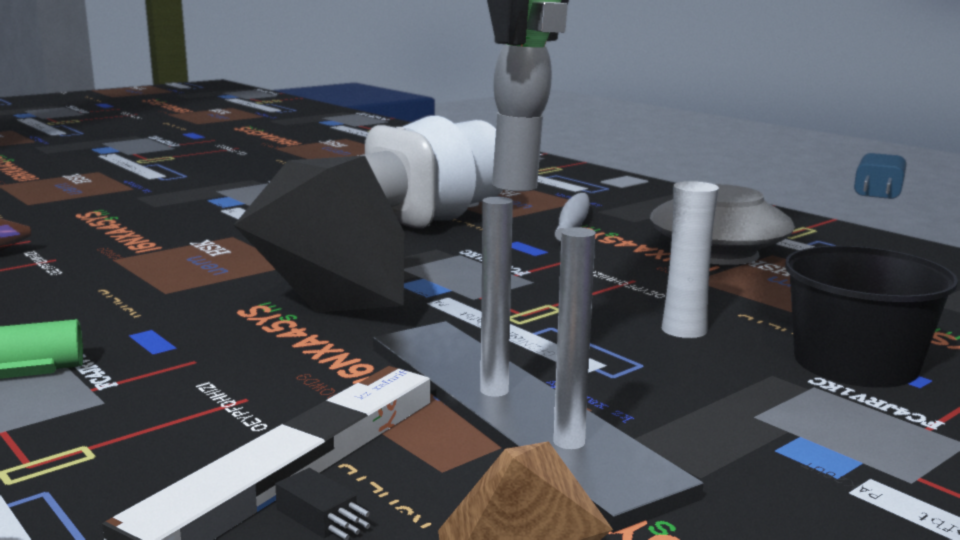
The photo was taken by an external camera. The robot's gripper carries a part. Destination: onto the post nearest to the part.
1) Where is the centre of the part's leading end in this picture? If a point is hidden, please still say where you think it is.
(514, 186)

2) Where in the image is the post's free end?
(497, 200)

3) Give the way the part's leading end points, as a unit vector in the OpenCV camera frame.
[-0.06, 0.95, 0.30]

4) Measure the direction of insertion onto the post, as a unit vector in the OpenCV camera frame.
[-0.01, 0.95, 0.31]

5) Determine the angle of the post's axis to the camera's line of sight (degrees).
76

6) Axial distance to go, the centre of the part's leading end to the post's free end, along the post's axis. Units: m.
0.0038 m

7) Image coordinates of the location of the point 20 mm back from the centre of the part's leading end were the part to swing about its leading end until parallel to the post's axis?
(515, 122)

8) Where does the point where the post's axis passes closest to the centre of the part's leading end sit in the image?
(497, 188)

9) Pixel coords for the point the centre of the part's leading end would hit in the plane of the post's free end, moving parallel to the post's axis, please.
(514, 198)

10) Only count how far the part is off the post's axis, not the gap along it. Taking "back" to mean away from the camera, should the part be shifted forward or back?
forward

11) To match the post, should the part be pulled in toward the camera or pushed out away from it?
Pulled in

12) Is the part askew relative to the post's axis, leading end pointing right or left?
Left

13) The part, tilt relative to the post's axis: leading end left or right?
Left
